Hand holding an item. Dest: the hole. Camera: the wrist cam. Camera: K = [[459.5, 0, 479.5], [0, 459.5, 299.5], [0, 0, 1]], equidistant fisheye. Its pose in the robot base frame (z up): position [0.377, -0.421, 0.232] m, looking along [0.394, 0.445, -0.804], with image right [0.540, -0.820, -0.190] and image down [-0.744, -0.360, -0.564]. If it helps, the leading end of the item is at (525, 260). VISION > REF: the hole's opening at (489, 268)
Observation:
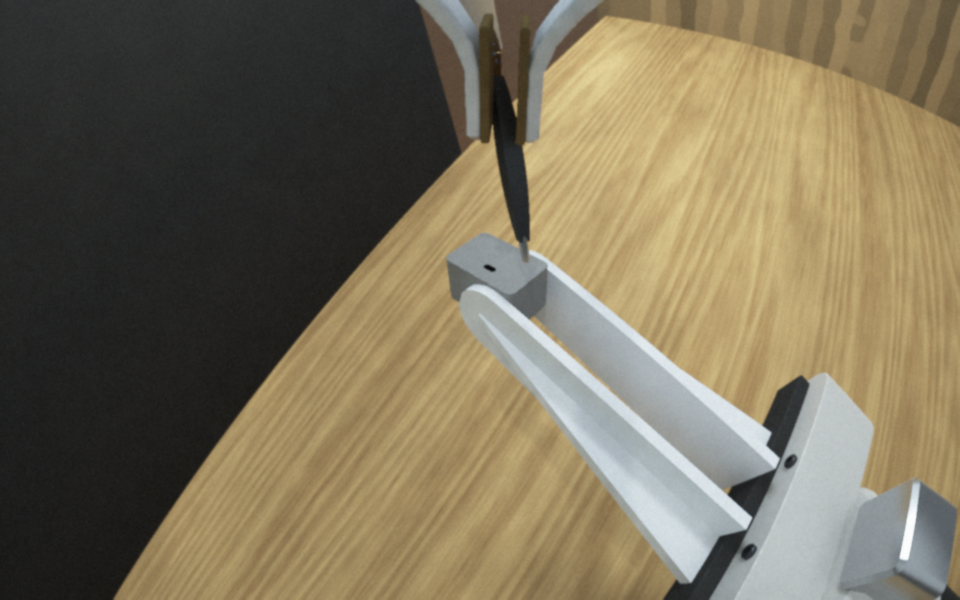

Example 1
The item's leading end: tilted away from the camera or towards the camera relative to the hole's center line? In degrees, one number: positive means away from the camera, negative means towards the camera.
-21.2

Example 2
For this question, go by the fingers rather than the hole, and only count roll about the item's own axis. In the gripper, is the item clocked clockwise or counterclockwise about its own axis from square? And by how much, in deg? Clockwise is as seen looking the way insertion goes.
Can't tell exactly from this view: probably between 17.0° counterclockwise and 45.0° counterclockwise. I'd look again from closer, or from another side.

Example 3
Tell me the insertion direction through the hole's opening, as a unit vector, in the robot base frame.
[-0.24, 0.00, -0.97]

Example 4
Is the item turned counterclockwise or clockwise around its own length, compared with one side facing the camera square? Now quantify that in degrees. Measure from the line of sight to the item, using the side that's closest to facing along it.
Hard to tell from this view: somewhere between 14.0° counterclockwise and 43.0° counterclockwise. I'd look again from closer, or from another side.

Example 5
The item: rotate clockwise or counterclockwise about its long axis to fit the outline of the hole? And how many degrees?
Hard to tell from this view: somewhere between 12.0° counterclockwise and 41.0° counterclockwise. A closer look or another angle would help.

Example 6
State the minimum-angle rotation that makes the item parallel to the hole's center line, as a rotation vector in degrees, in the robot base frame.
[17, -14, -4]

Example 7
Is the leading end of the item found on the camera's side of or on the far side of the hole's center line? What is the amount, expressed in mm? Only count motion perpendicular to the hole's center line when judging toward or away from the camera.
camera's side, 12 mm

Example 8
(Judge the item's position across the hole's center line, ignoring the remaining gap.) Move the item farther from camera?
Yes

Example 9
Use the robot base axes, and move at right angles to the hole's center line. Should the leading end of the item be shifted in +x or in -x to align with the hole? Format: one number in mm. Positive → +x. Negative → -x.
+4

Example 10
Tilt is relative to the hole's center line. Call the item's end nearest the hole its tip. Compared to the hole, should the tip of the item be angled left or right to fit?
Left.

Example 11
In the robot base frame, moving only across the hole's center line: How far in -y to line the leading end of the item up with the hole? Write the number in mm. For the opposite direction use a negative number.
-15

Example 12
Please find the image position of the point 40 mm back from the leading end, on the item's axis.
(501, 105)

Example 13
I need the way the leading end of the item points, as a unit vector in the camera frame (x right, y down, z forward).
[0.17, 0.92, 0.37]

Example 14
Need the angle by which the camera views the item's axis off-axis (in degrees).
72.3°

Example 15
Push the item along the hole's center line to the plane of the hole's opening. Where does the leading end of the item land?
(525, 294)

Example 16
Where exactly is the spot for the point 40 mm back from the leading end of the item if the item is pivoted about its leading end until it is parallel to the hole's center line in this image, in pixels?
(526, 113)
